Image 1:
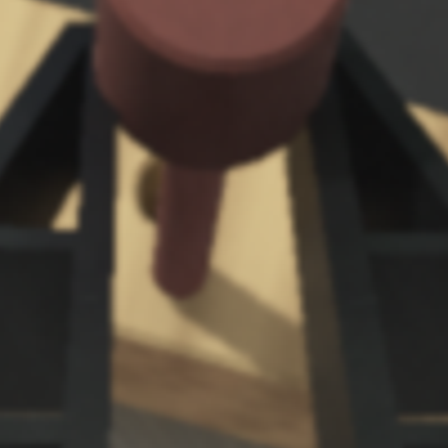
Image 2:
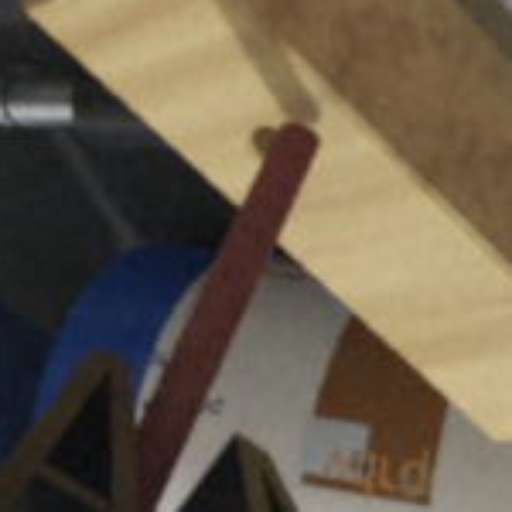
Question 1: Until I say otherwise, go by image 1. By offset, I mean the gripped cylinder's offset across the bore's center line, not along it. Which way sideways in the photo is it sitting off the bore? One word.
right

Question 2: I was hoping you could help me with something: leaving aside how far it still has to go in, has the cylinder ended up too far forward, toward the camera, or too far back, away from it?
forward

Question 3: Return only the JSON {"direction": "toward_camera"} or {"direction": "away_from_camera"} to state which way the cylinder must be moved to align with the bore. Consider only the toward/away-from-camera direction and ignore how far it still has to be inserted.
{"direction": "away_from_camera"}
